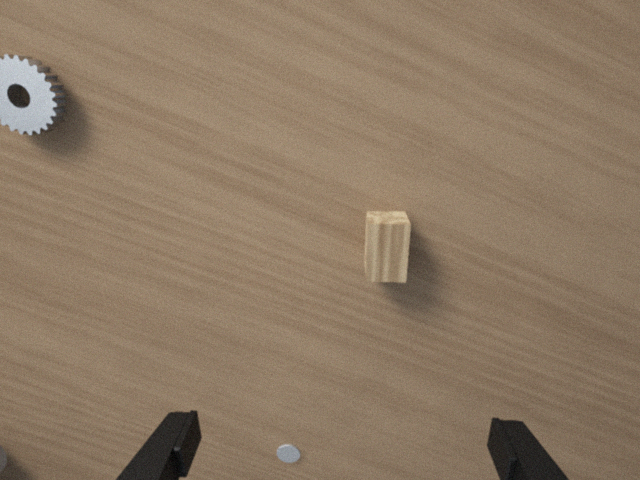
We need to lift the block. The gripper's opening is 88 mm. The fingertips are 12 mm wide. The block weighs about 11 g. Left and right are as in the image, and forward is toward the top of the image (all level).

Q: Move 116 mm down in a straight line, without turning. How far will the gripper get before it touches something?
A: All the way
